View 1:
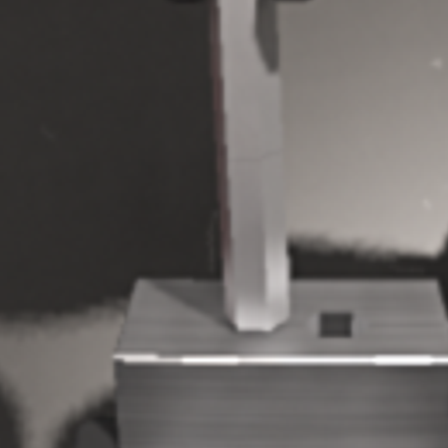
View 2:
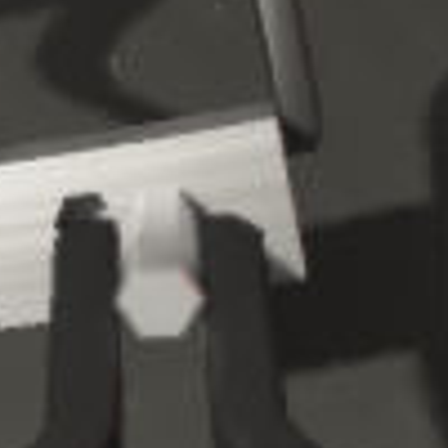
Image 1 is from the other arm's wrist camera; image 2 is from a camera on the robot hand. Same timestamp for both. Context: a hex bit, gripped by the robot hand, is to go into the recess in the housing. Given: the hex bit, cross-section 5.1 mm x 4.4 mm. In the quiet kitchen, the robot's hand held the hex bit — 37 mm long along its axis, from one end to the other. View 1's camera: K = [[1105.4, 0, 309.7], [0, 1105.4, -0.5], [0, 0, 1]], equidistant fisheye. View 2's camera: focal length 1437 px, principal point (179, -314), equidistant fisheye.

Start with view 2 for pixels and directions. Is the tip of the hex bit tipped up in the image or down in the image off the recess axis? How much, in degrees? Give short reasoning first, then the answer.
Tip at (161, 212)
30 mm back along its center line: (160, 281)
If it were straight, that would be at (141, 284)
The difference has a component of 3.0 px up in the image
At about 15.29 px/mm, that's 3.0 / 15.29 = 0.2 mm
Its tail end leans asin(0.2 / 30) = 0° that way
Answer: 0°
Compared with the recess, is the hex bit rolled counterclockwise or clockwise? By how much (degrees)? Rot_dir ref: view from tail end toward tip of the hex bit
8° clockwise
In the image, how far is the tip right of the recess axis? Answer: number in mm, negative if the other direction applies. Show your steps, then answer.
Tip at (161, 212), recess at (85, 221)
Gap along the axis ≈ 0.2 mm
Pushed straight in, it lands at (161, 211)
Its miss has a component of 75.9 px right
Scale that way ≈ 12.02 px/mm
Offset = 75.9 / 12.02 = 6.3 mm
Answer: 6.3
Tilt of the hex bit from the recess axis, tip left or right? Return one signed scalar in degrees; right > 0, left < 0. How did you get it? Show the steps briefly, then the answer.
Tip at (161, 212)
30 mm back along its center line: (160, 281)
If it were straight, that would be at (141, 284)
The difference has a component of 18.7 px right
At about 16.05 px/mm, that's 18.7 / 16.05 = 1.2 mm
Its tail end leans asin(1.2 / 30) = 2° that way, so its tip points left
Answer: -2
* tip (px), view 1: (258, 320)
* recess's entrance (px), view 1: (337, 324)
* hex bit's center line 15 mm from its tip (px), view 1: (249, 145)
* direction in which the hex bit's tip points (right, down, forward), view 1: [0.03, 0.98, 0.19]
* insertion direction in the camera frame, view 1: [-0.01, 0.98, 0.19]
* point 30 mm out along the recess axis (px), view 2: (41, 294)
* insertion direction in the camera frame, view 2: [0.03, 0.21, 0.98]
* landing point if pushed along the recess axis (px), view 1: (258, 322)
